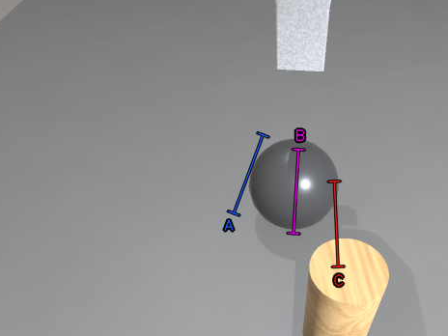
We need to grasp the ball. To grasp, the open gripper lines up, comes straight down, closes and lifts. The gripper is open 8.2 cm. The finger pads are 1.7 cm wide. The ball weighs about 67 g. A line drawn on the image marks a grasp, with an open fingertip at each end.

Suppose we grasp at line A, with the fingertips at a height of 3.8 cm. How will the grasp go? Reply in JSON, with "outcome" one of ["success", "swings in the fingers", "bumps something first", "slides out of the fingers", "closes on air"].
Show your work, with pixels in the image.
Open fingertips: [233, 213] and [263, 135]
Way in: clear.
The fingers overlap it by 1.3 cm from their tips.
They meet a corner or a slope.
That's too steep for friction to hold.
Answer: {"outcome": "slides out of the fingers"}
